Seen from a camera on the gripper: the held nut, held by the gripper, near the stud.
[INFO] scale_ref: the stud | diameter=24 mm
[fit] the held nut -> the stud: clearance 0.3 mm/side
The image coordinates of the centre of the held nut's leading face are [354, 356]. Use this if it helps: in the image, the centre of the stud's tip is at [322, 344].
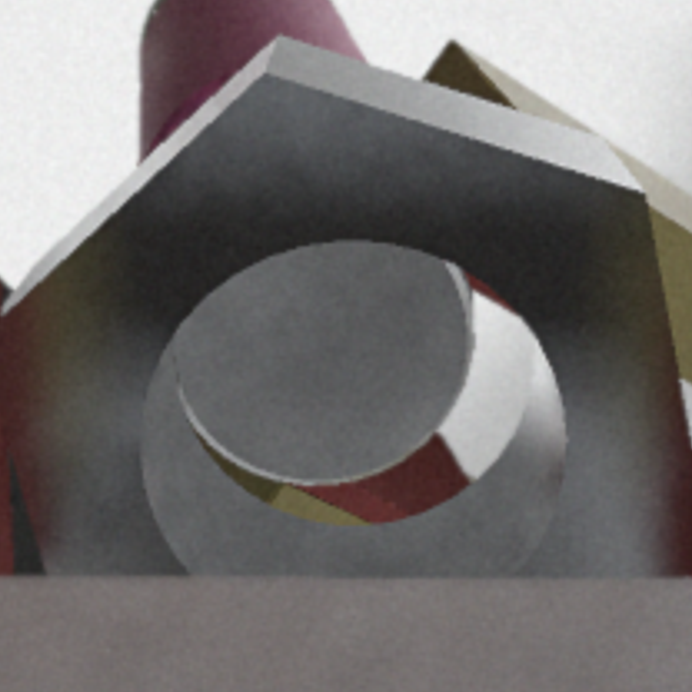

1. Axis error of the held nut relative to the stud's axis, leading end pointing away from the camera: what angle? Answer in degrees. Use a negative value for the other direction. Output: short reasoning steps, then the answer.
If it were straight, the held nut would be seen about 20° from end-on
It's seen about 15° from end-on
Its rear end leans 20 - 15 = 5° toward the camera, so its leading end points away from the camera
Answer: 5
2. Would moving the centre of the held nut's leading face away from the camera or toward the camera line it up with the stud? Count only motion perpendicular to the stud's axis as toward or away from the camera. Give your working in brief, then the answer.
Leading end at [354, 356], stud at [322, 344]
Gap along the axis ≈ 11.1 mm
Pushed straight on, it lands at [339, 307]
Its miss has a component of 30.8 px toward the camera
Scale that way ≈ 12.86 px/mm
Offset = 30.8 / 12.86 = 2.4 mm
Answer: away
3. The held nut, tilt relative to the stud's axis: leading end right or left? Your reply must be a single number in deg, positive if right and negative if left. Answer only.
5
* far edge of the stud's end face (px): [360, 474]
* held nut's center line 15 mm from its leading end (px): [354, 421]
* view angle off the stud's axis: 19°
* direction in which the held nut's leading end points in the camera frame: [-0.04, -0.27, 0.96]
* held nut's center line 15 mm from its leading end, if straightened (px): [380, 435]
